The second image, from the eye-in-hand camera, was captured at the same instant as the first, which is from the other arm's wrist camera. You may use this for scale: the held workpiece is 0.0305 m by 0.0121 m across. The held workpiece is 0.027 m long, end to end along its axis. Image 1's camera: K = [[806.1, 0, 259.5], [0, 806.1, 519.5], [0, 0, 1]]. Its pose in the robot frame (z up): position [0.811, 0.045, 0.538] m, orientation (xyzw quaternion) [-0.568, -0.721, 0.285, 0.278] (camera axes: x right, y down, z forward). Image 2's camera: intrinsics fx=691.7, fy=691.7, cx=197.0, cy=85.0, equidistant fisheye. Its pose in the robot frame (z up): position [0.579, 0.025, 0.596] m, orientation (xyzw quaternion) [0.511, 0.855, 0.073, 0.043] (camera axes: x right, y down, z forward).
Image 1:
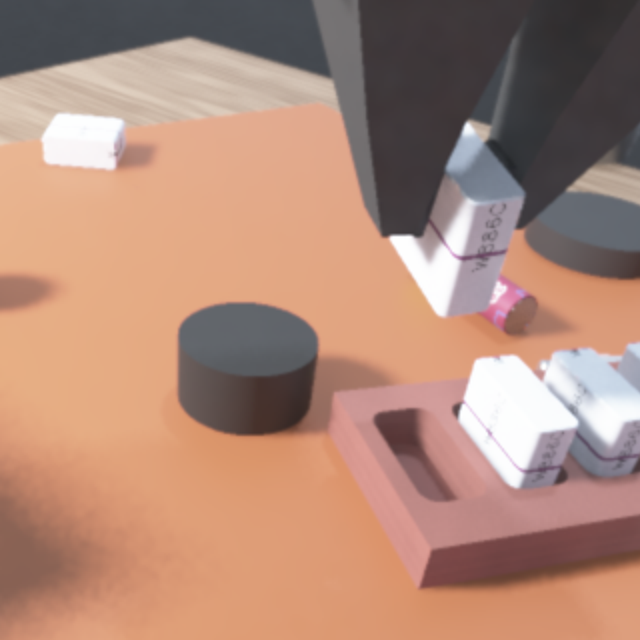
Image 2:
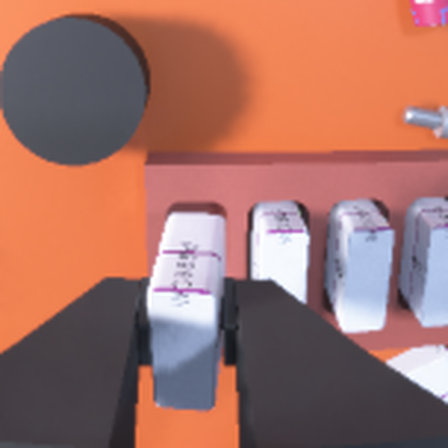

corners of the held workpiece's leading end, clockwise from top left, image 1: [390, 236], [434, 229], [489, 310], [441, 318]
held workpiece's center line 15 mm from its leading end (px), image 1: [452, 211]
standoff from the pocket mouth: 39.5 mm

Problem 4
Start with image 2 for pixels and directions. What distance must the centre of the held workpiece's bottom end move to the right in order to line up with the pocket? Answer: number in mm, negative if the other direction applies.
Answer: -0.2

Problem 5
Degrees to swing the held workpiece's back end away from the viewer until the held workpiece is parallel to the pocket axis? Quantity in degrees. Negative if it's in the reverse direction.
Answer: -10

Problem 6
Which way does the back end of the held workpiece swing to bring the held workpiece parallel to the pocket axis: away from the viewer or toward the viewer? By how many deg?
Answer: toward, 10°
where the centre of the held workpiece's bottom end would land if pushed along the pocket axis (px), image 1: [402, 415]
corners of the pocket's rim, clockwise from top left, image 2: [164, 201], [228, 201], [226, 317], [166, 317]
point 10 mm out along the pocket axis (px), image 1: [436, 418]
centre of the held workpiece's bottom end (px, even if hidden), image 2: [197, 273]
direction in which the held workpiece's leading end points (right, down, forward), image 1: [-0.03, 0.59, 0.81]

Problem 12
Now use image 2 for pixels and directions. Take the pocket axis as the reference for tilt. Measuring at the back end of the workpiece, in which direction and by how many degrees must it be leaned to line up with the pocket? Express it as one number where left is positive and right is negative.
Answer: -6°

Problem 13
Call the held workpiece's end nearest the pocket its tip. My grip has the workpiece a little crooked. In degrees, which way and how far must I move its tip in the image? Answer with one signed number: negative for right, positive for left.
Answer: 6°
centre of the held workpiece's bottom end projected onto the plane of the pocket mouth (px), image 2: [197, 211]

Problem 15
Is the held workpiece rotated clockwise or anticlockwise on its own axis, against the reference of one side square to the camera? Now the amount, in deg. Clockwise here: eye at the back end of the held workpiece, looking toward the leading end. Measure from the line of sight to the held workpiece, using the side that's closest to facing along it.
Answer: anticlockwise, 8°
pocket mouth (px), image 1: [427, 451]

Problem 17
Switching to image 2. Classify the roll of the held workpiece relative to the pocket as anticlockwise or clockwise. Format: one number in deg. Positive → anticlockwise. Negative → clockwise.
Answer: 0
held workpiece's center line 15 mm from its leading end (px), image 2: [189, 315]

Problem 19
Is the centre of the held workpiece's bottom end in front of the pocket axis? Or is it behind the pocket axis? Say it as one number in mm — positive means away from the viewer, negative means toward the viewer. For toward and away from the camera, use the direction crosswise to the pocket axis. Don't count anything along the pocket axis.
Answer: -15.1

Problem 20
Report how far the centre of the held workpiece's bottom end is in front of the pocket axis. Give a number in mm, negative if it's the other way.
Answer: 15.1
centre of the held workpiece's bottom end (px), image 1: [437, 271]
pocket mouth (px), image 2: [196, 261]
